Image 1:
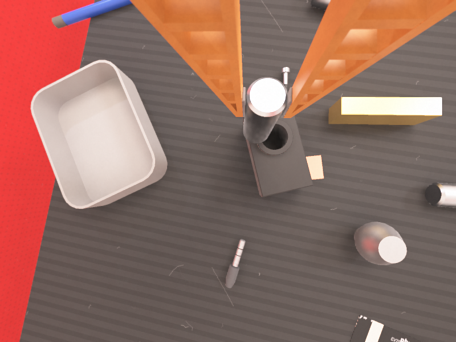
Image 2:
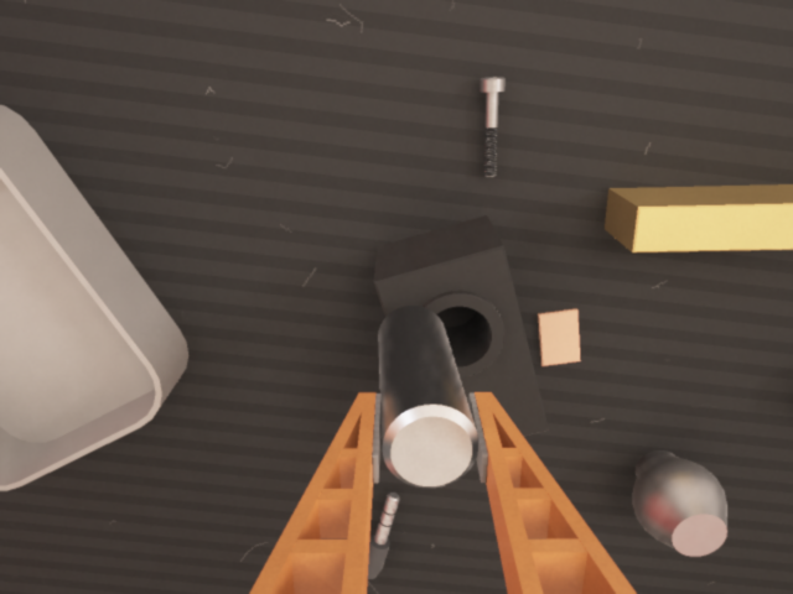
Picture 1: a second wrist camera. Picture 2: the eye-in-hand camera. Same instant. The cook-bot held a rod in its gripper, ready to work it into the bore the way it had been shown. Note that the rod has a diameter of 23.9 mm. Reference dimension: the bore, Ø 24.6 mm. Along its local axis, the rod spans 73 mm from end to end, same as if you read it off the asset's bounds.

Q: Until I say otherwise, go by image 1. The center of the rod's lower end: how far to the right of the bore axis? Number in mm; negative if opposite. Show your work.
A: Tip at (256, 131), bore at (274, 136)
Gap along the axis ≈ 5.2 mm
Pushed straight in, it lands at (255, 132)
Its miss has a component of 18.6 px to the left
Scale that way ≈ 1.09 px/mm
Offset = 18.6 / 1.09 = 17.1 mm
Answer: -17.1
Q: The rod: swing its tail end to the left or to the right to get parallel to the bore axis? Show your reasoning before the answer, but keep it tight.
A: Tip at (256, 131)
50 mm back along its center line: (262, 110)
If it were straight, that would be at (259, 113)
The difference has a component of 3.6 px to the right
At about 1.49 px/mm, that's 3.6 / 1.49 = 2.4 mm
Its tail end leans asin(2.4 / 50) = 3° that way, so its tip points to the left
Answer: left
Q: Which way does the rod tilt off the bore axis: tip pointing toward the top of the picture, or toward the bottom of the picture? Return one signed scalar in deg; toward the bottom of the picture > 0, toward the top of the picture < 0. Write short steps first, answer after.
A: Tip at (256, 131)
50 mm back along its center line: (262, 110)
If it were straight, that would be at (259, 113)
The difference has a component of 2.6 px toward the top of the picture
At about 1.45 px/mm, that's 2.6 / 1.45 = 1.8 mm
Its tail end leans asin(1.8 / 50) = 2° that way, so its tip points toward the bottom of the picture
Answer: 2
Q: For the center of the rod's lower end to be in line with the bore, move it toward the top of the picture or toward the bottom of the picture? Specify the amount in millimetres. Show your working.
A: Tip at (256, 131), bore at (274, 136)
Gap along the axis ≈ 5.2 mm
Pushed straight in, it lands at (255, 132)
Its miss has a component of 4.7 px toward the top of the picture
Scale that way ≈ 1.07 px/mm
Offset = 4.7 / 1.07 = 4.4 mm
Answer: down, 4.4 mm
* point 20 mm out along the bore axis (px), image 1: (277, 131)
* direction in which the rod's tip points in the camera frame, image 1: [0.04, 0.10, 0.99]
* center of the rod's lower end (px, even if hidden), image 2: (411, 334)
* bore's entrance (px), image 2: (458, 337)
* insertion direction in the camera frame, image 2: [0.01, -0.37, 0.93]
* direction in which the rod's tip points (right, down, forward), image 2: [-0.04, -0.33, 0.94]
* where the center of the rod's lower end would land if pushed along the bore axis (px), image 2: (411, 328)
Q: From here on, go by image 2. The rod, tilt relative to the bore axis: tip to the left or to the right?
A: left
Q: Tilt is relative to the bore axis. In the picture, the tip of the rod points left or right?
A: left
